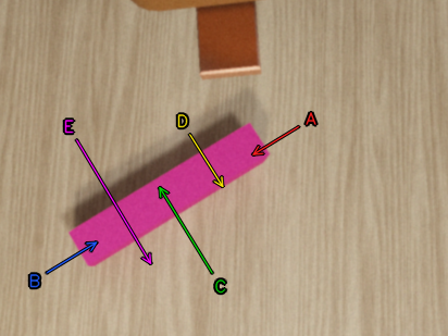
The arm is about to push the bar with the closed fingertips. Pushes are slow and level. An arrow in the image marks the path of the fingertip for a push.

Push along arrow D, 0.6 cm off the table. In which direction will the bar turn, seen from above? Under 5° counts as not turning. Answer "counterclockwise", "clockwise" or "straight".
clockwise

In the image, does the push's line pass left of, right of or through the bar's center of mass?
Right of it

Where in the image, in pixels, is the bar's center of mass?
[170, 195]

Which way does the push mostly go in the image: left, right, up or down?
down
